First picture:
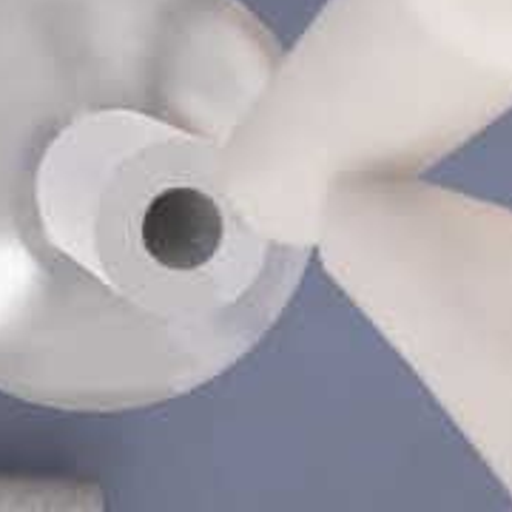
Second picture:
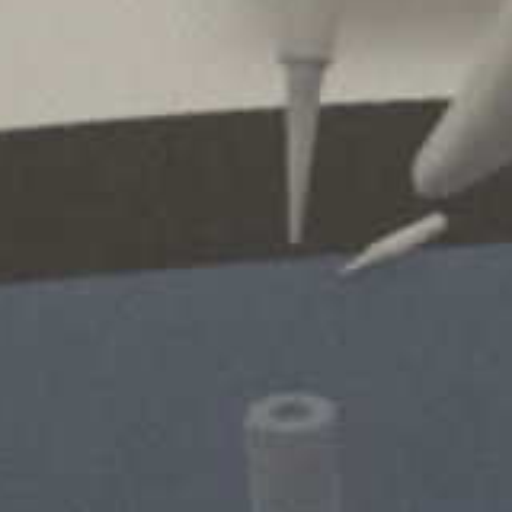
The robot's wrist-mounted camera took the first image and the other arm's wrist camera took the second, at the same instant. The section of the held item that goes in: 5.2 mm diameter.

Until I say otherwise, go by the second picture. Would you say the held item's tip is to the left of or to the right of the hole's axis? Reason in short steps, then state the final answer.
Tip at [294, 243], hole at [290, 412]
Gap along the axis ≈ 23.2 mm
Pushed straight in, it lands at [300, 402]
Its miss has a component of 10.8 px to the right
Scale that way ≈ 7.2 px/mm
Offset = 10.8 / 7.2 = 1.5 mm
Answer: Right
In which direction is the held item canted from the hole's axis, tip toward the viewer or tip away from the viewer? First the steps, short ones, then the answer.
If it were straight, the held item would be seen about 73° from end-on
It's seen about 87° from end-on
Its rear end leans 87 - 73 = 14° away from the viewer, so its tip points toward the viewer
Answer: Toward
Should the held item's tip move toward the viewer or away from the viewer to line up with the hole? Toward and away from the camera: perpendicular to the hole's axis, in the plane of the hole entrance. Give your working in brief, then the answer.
The second picture: tip at [294, 243], hole at [290, 412]
The first picture: tip at [242, 224], hole at [182, 228]
Let g be the gap along the axis, d the offset away from the second picture's camera, and s the offset to the right in the second picture
s ≈ 1.5 mm
In the second picture it looks 22.3 mm out along the axis: 0.9 g + 0.43 d = 22.3
In the first picture it looks 3.0 mm out along the axis: 0.25 g - 0.95 d + 0.17 s = 3.0
Solving: g = 23.2 mm, d = 3.2 mm
Answer: Toward
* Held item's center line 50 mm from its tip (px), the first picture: [380, 86]
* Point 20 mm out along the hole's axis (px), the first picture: [252, 270]
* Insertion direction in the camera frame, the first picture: [-0.16, 0.03, 0.99]
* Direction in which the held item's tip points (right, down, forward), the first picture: [-0.04, 0.27, 0.96]
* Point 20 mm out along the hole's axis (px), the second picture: [284, 274]
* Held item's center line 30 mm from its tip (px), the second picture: [308, 18]
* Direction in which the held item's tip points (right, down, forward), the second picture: [-0.06, 0.99, 0.15]
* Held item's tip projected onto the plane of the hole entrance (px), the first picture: [162, 182]
